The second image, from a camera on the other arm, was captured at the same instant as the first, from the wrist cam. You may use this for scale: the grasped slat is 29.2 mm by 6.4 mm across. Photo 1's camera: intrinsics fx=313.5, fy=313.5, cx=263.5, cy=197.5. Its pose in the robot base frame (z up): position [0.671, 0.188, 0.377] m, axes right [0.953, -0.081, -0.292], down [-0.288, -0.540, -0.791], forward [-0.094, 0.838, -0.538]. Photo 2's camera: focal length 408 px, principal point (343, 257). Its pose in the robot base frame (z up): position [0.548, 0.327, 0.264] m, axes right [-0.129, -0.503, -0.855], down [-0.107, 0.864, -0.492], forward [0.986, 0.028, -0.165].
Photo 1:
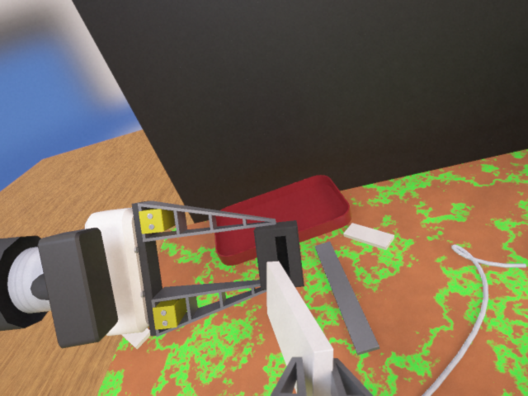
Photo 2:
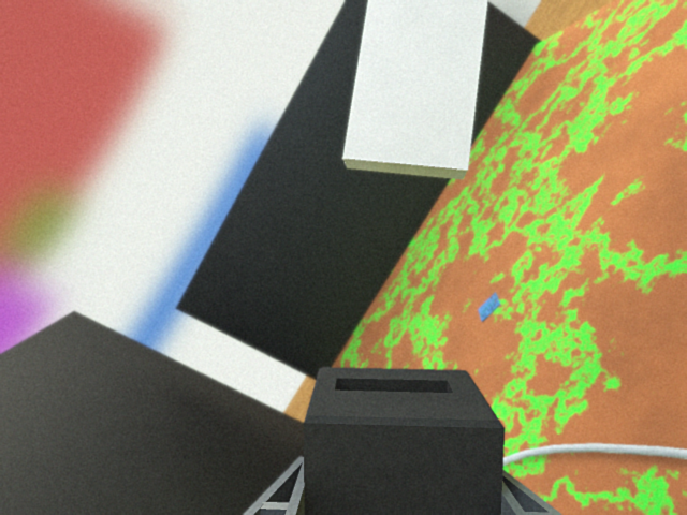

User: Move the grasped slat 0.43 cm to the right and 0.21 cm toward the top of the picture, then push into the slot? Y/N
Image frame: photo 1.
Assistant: No. Tilt the grasped slat's back end 15° to the left and 6° toward the top of the picture, pivoting on its tip. Twist it 6° anticlockwise, as seen from its back end. Then make that move, and slide it straight in.
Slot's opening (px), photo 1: (282, 257)
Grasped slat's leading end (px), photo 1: (272, 287)
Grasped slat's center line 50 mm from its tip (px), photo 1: (299, 344)
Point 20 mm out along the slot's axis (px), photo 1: (282, 264)
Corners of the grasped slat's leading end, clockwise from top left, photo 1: (266, 262), (278, 261), (278, 311), (267, 312)
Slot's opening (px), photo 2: (392, 385)
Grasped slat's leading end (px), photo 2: (403, 169)
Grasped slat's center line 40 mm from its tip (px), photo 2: (424, 20)
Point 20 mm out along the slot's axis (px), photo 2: (393, 312)
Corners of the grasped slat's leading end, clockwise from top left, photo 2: (342, 158), (467, 170), (463, 180), (346, 168)
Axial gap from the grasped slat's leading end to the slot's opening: 5.64 cm
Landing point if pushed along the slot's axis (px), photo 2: (399, 392)
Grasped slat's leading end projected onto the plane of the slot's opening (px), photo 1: (276, 259)

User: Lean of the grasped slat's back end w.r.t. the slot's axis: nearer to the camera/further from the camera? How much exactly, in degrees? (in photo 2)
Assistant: Further, 15°

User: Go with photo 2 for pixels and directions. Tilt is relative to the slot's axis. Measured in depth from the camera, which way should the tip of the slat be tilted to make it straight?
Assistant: Away from the camera
